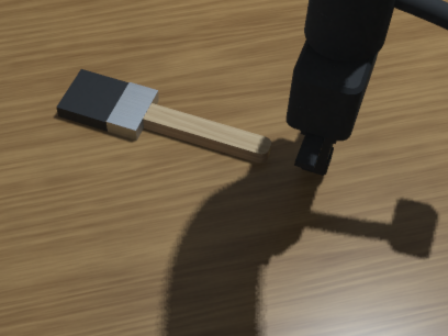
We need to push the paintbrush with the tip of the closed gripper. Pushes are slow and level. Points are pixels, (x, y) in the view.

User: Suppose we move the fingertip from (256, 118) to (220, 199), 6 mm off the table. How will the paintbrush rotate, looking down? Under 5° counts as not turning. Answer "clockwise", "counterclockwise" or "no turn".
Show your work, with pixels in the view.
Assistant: In the view, it goes mostly down.
The center of mass is at (146, 115).
The push's line passes right of the center of mass.
Pushing down, right of the center of mass, turns it clockwise.
Answer: clockwise
